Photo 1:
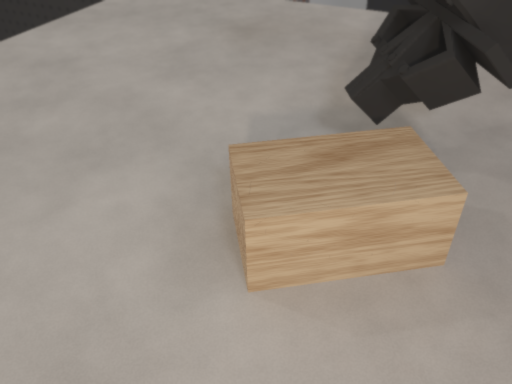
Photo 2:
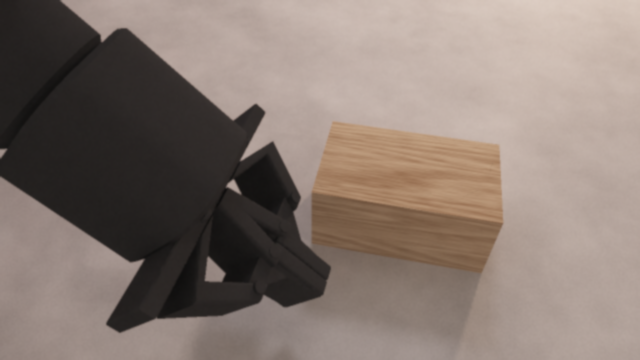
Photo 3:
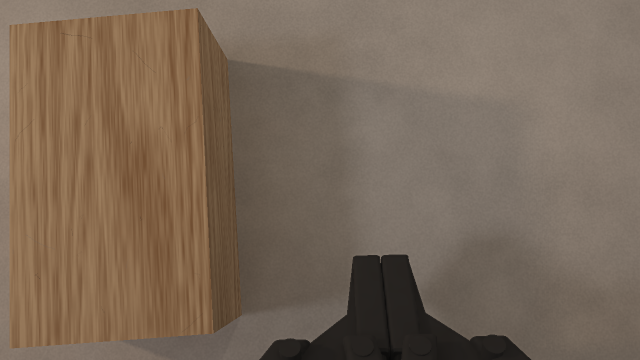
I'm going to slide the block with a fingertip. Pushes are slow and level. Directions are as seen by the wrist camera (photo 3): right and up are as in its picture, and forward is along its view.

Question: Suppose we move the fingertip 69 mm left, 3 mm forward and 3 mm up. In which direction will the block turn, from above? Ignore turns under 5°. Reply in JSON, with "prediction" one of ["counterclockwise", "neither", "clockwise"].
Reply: {"prediction": "clockwise"}

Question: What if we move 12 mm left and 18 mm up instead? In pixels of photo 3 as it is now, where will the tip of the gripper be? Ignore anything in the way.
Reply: (334, 215)

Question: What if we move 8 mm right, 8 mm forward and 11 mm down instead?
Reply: (406, 320)
